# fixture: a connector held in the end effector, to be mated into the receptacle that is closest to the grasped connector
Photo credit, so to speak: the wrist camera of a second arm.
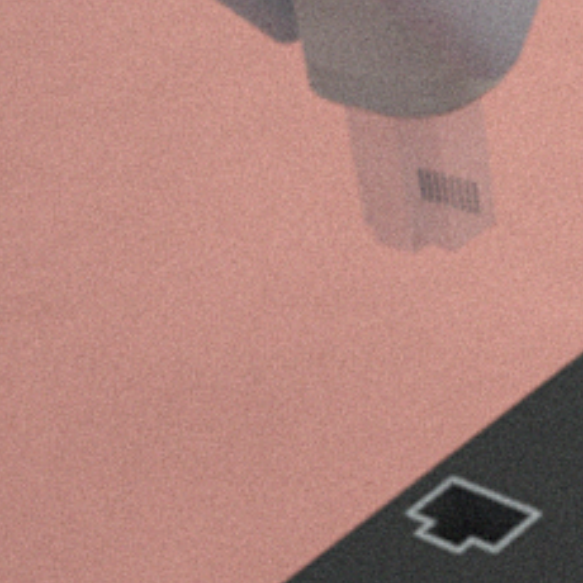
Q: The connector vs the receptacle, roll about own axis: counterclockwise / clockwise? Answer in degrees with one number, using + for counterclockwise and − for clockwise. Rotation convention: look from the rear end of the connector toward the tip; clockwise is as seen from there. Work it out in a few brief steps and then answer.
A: Across its tip, its midline runs from [386, 213] to [476, 238]
Matched to the receptacle, that would run from [387, 212] to [475, 239]
So it's rolled about 1° counterclockwise
Answer: 1

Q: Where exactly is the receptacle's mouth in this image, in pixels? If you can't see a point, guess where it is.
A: [473, 513]

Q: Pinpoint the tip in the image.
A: [430, 225]

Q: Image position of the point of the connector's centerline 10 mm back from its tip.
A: [416, 131]

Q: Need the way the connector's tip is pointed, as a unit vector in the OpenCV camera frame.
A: [0.09, 0.78, 0.62]

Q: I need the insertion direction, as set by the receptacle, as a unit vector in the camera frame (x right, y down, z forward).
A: [0.09, 0.78, 0.62]

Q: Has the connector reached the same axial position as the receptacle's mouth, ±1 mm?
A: No

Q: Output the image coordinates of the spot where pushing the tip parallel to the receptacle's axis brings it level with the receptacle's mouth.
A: [473, 514]

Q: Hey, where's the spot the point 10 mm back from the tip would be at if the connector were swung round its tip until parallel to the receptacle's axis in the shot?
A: [416, 131]

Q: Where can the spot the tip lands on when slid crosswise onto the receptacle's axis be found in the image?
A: [430, 225]
